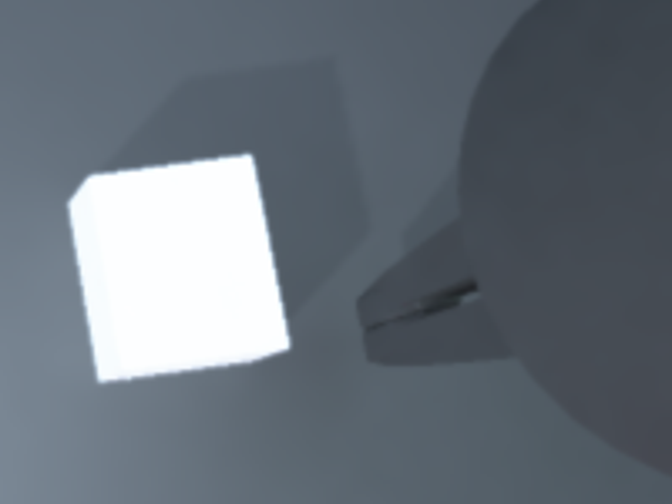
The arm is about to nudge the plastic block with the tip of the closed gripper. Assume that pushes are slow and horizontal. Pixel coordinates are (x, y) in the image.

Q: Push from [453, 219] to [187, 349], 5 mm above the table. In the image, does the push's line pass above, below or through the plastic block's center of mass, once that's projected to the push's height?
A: Below it

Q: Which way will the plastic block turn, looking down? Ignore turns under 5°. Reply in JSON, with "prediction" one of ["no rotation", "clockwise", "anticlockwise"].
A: {"prediction": "clockwise"}
